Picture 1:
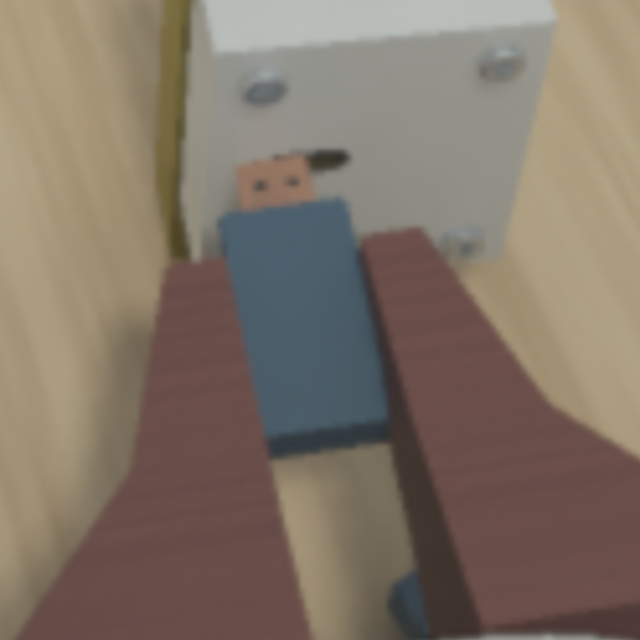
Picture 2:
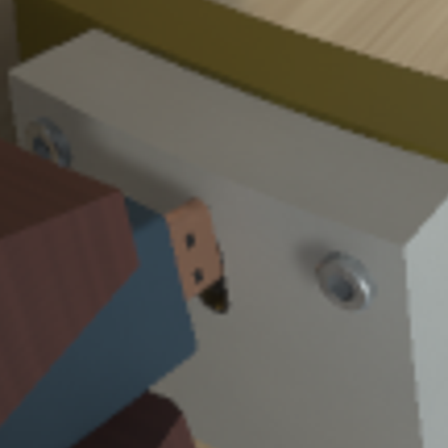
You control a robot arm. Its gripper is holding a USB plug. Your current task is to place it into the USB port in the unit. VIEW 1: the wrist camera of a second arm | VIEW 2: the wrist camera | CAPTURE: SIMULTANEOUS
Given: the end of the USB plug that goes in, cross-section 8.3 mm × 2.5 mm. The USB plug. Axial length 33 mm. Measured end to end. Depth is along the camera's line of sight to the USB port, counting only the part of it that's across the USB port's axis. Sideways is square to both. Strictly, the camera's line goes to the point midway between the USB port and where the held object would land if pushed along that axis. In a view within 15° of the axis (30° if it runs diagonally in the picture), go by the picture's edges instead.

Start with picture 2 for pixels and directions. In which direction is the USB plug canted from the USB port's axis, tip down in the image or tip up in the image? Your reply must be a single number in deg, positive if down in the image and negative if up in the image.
+5
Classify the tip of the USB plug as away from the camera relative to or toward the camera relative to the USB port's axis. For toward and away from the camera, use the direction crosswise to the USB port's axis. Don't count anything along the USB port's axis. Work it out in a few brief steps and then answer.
Picture 2: tip at (208, 237), USB port at (207, 269)
Picture 1: tip at (270, 163), USB port at (307, 162)
Let g be the gap along the axis, d the offset away from picture 2's camera, and s the offset downward in picture 2
s ≈ -2.1 mm
In picture 2 it looks -2.1 mm out along the axis: 0.79 g + 0.61 d + 0.01 s = -2.1
In picture 1 it looks -4.0 mm across the axis (right is positive): 0.6 d + 0.8 s = -4.0
Solving: g = 0.4 mm, d = -3.9 mm
=> Toward
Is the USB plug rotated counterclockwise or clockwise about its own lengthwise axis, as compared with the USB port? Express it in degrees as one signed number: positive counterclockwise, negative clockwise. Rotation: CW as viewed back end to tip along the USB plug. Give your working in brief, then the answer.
Across its tip, its midline runs from (199, 197) to (216, 275)
Matched to the USB port, that would run from (202, 199) to (213, 273)
So it's rolled about 5° counterclockwise
=> +5
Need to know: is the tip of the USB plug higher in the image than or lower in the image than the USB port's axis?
Higher
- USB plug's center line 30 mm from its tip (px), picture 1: (320, 416)
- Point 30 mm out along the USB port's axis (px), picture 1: (363, 398)
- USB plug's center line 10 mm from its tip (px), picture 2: (132, 286)
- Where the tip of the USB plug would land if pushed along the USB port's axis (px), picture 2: (209, 235)
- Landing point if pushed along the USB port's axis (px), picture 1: (270, 161)
